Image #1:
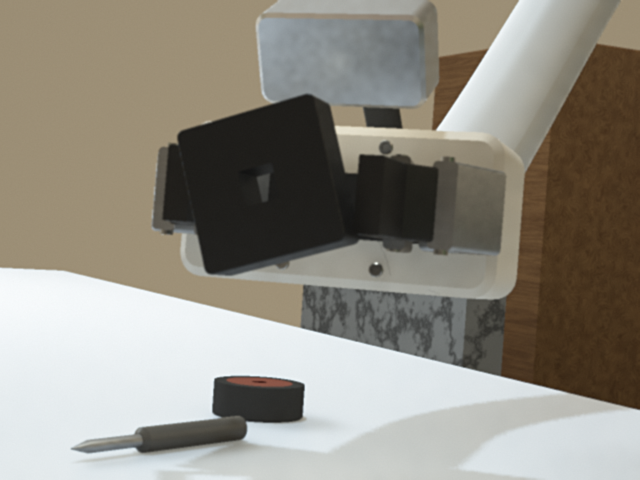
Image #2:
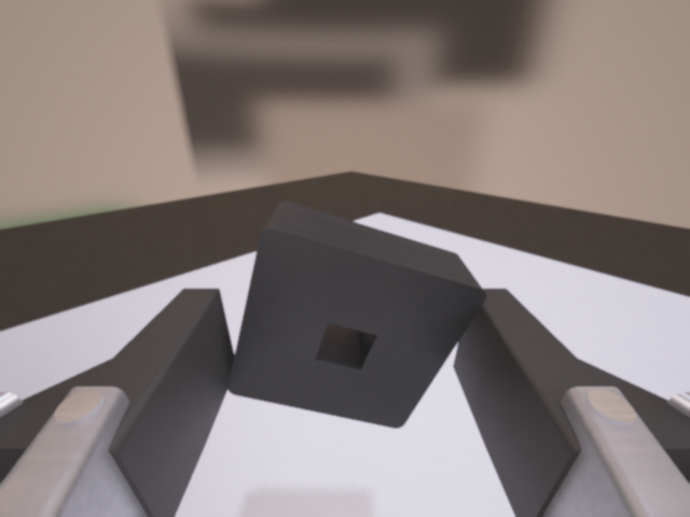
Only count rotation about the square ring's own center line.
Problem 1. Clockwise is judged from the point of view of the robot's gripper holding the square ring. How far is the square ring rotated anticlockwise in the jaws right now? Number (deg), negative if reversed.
-18
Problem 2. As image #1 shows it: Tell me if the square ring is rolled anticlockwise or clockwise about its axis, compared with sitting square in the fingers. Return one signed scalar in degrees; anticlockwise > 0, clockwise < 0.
18
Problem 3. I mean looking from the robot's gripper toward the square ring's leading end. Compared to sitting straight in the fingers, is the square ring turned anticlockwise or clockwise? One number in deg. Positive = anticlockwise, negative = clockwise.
-18
